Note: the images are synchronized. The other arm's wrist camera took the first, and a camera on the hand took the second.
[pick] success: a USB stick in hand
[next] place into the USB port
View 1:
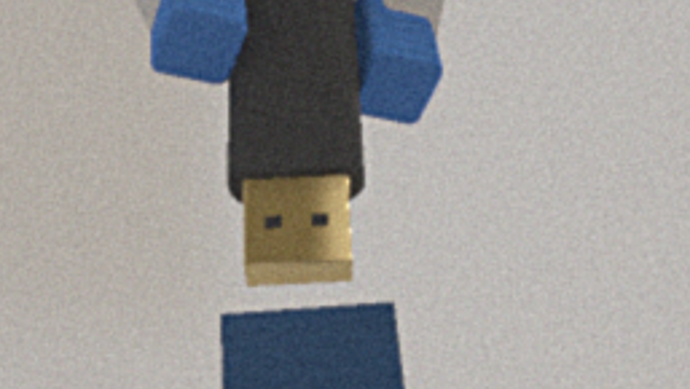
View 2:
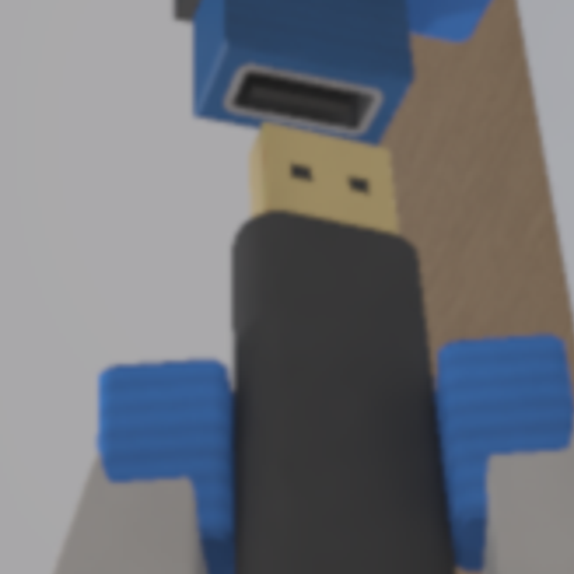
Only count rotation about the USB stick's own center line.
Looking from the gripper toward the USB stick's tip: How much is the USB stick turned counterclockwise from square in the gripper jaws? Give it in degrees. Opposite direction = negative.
-22
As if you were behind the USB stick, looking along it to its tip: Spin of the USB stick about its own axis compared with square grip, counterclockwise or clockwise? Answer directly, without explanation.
clockwise
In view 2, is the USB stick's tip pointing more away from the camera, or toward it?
away
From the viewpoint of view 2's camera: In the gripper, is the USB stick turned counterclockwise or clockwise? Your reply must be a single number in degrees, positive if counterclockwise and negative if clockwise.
-22
